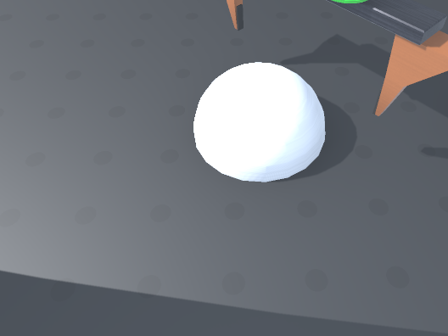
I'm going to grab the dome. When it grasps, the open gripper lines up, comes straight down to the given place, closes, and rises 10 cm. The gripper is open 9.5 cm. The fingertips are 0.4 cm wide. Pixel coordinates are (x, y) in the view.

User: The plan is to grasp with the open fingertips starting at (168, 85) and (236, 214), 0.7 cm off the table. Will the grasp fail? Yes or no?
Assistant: Yes
